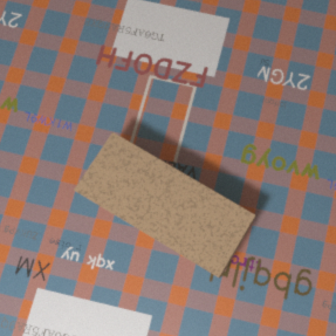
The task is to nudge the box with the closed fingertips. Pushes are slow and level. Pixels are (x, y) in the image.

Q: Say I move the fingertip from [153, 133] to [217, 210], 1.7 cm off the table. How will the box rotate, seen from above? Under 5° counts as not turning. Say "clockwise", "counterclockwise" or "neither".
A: clockwise

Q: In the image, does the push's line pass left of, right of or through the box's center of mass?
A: Right of it

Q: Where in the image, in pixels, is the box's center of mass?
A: [166, 205]
